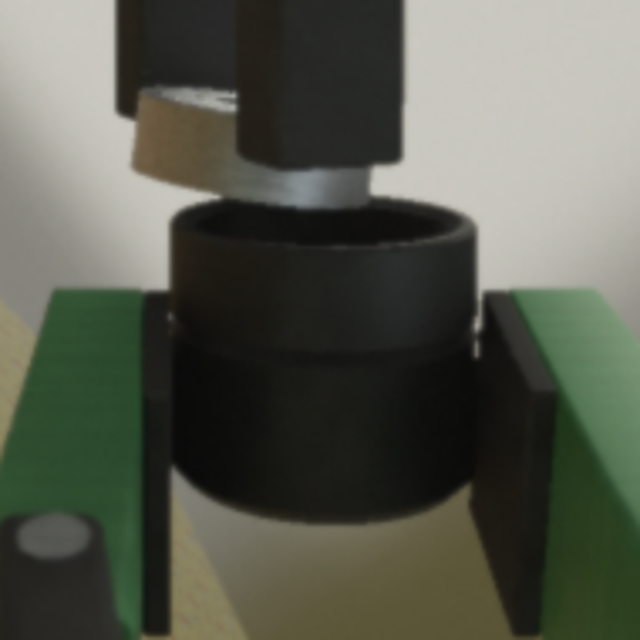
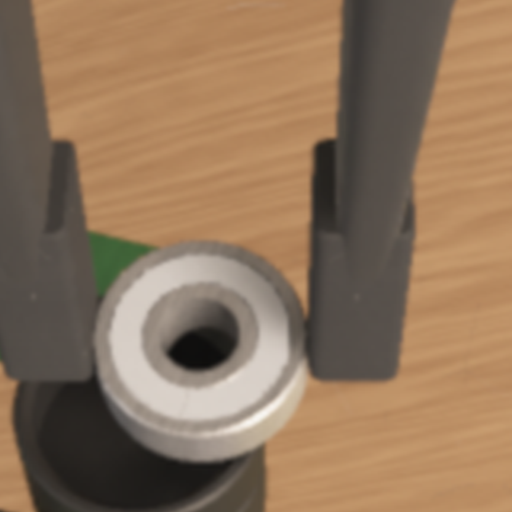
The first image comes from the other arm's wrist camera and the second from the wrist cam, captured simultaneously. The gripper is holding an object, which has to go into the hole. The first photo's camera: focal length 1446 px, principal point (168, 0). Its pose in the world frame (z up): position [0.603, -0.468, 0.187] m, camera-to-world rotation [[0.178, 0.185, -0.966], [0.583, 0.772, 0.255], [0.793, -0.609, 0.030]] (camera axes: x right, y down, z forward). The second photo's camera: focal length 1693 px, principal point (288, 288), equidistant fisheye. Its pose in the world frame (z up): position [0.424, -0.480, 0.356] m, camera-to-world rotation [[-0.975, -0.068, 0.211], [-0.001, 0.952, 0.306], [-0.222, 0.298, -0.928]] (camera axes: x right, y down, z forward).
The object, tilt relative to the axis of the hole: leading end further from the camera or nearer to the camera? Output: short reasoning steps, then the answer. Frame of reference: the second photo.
If it were straight, the object would be seen about 31° from end-on
It's seen about 24° from end-on
Its back end leans 31 - 24 = 7° nearer to the camera, so its leading end points further from the camera
=> Further
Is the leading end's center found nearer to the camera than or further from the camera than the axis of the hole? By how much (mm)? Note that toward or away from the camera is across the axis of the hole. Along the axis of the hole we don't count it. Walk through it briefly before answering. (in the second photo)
The second photo: leading end at (204, 362), hole at (137, 405)
The first photo: leading end at (248, 182), hole at (322, 217)
Let g be the gap along the axis, d the offset away from the second photo's camera, and s the offset to the right in the second photo
s ≈ 7.8 mm
In the second photo it looks 3.8 mm out along the axis: 0.5 g + 0.87 d - 0.04 s = 3.8
In the first photo it looks 3.2 mm out along the axis: 0.98 g - 0.1 d + 0.16 s = 3.2
Solving: g = 2.3 mm, d = 3.4 mm
=> 3.4 mm further
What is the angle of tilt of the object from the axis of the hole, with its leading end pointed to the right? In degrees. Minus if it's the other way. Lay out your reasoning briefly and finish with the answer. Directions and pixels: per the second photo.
Leading end at (204, 362)
10 mm back along its center line: (197, 325)
If it were straight, that would be at (201, 314)
The difference has a component of 4.3 px to the left
At about 9.43 px/mm, that's 4.3 / 9.43 = 0.5 mm
Its back end leans asin(0.5 / 10) = 3° that way, so its leading end points to the right
=> 3
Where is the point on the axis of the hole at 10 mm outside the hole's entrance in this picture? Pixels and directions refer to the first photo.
(322, 110)
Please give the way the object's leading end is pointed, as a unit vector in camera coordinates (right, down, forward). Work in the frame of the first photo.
[-0.14, 0.99, 0.02]
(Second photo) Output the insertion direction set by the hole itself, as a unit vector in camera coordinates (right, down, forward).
[-0.01, 0.55, 0.83]
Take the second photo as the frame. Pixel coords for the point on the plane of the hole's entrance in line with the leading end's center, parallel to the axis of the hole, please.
(204, 373)
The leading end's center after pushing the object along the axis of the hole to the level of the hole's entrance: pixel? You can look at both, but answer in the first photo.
(248, 206)
